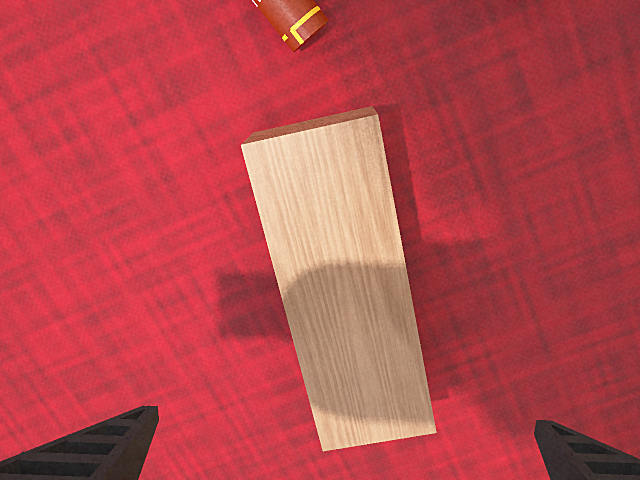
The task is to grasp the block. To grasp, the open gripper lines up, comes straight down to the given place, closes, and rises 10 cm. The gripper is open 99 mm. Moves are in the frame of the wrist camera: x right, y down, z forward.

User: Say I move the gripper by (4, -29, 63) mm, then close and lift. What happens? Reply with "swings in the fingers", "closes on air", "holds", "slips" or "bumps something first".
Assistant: holds

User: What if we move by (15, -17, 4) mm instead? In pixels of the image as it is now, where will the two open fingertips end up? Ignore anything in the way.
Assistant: (219, 344) and (585, 357)

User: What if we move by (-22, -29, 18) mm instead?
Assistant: (103, 296) and (436, 307)
